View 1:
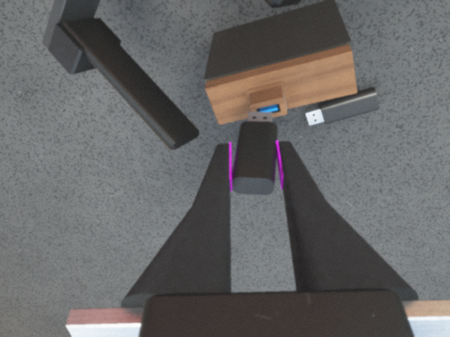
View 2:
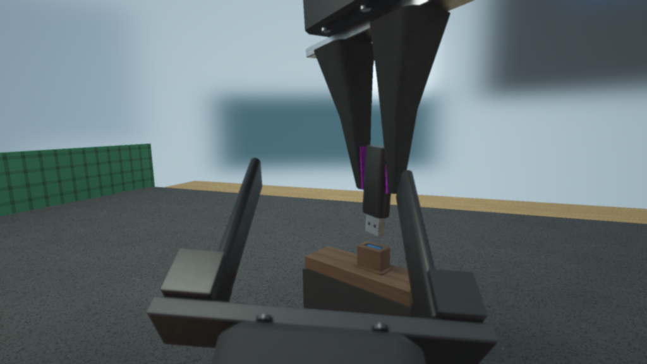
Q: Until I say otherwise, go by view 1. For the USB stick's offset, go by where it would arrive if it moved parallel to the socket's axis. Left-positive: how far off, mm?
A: 4.2 mm
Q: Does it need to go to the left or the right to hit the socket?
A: right
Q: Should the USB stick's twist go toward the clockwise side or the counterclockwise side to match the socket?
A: counterclockwise
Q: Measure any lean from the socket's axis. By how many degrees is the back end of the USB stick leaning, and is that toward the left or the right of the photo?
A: 4°, toward the left.
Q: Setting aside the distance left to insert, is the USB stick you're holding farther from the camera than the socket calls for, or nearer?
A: Nearer
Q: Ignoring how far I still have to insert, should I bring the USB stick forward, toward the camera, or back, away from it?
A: I should bring it back.
